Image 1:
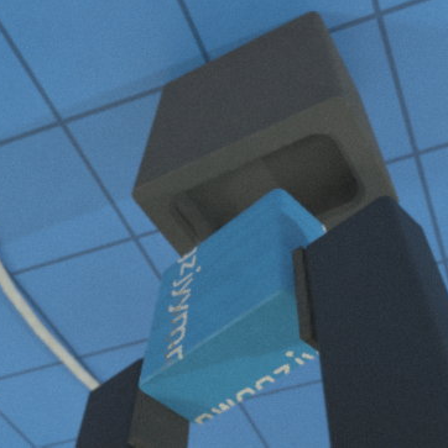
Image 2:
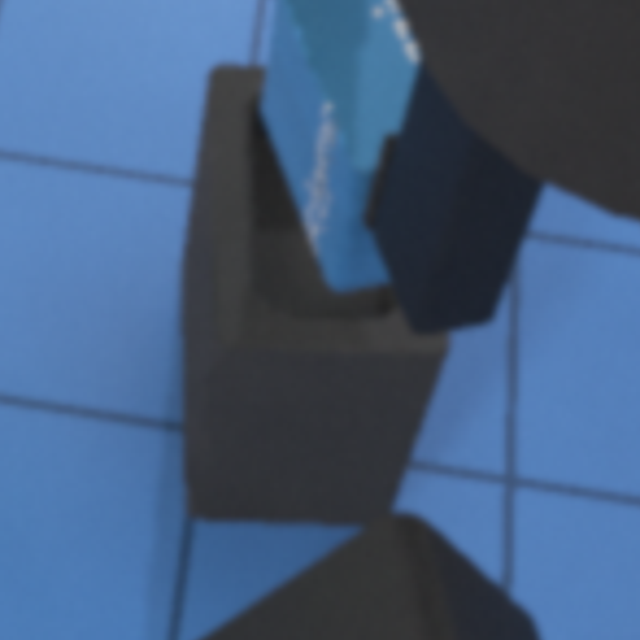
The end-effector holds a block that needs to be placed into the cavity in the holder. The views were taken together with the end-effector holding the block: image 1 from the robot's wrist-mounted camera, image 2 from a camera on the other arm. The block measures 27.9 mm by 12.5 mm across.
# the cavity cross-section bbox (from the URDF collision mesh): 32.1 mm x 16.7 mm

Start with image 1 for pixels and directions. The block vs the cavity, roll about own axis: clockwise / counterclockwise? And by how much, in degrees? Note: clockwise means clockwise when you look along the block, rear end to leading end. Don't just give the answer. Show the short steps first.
Across its leading end, its midline runs from x=215, y=231 to x=266, y=272
Matched to the cavity, that would run from x=223, y=226 to x=259, y=276
So it's rolled about 15° counterclockwise
So: Counterclockwise, 15°
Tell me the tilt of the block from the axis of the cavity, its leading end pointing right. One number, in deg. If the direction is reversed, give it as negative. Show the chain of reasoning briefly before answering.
Leading end at x=241, y=252
20 mm back along its center line: x=238, y=352
If it were straight, that would be at x=240, y=355
The difference has a component of 2.0 px left
At about 7.28 px/mm, that's 2.0 / 7.28 = 0.3 mm
Its rear end leans asin(0.3 / 20) = 1° that way, so its leading end points right
So: 1
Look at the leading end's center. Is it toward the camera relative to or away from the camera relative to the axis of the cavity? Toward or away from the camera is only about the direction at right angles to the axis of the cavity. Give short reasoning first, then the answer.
Image 1: leading end at x=241, y=252, cavity at x=266, y=200
Image 2: leading end at x=345, y=186, cavity at x=323, y=199
Let g be the gap along the axis, d the offset away from image 1's camera, and s the offset to the right in image 1
s ≈ -4.4 mm
In image 1 it looks 8.5 mm out along the axis: 0.62 g + 0.78 d + 0.03 s = 8.5
In image 2 it looks 2.0 mm across the axis (right is positive): 0.97 d + 0.24 s = 2.0
Solving: g = 10.0 mm, d = 3.2 mm
So: Away
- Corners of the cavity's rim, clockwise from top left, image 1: x=166, y=202, x=328, y=130, x=366, y=199, x=213, y=261
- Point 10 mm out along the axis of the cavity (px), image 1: x=268, y=238
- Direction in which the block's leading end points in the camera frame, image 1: [0.00, -0.47, 0.88]
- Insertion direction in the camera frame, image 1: [-0.02, -0.50, 0.87]
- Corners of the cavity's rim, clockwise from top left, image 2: x=249, y=93, x=383, y=99, x=404, y=314, x=259, y=308
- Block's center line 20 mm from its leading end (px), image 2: x=367, y=72
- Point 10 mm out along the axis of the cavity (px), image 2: x=335, y=147
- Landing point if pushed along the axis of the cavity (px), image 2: x=333, y=236
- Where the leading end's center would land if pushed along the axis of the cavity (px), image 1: x=242, y=214
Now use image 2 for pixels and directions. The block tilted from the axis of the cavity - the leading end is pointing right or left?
Right
